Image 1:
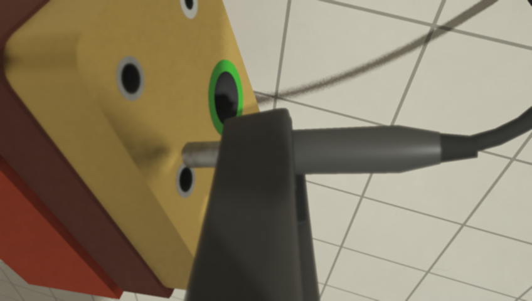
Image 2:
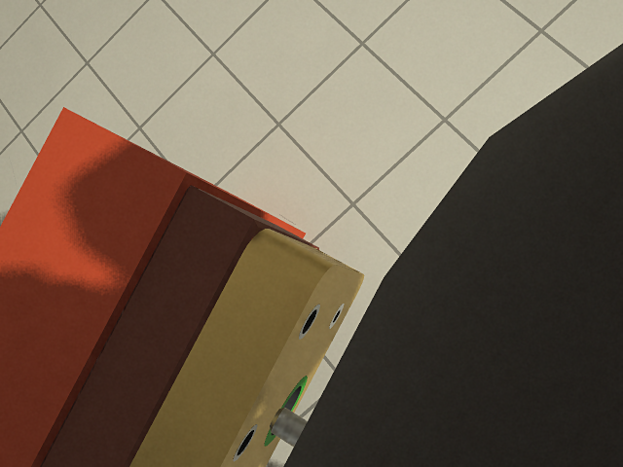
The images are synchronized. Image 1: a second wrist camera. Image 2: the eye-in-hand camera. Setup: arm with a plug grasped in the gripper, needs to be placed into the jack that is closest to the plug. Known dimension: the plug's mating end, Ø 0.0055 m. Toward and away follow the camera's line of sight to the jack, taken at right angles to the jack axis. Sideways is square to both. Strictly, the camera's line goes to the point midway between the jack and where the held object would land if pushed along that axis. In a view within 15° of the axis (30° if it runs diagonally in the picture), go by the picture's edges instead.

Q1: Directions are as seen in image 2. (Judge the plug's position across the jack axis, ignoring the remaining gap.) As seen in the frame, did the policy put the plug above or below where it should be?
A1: Above
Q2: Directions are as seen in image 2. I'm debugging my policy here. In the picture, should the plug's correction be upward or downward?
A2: Downward
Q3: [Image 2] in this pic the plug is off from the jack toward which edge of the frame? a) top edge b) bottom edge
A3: a
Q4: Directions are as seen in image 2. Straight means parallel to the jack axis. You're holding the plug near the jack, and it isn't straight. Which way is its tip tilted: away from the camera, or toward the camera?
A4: toward
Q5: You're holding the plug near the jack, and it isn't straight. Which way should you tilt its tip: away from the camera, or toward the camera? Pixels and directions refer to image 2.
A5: away
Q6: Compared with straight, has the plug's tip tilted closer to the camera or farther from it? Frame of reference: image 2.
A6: Closer to the camera.
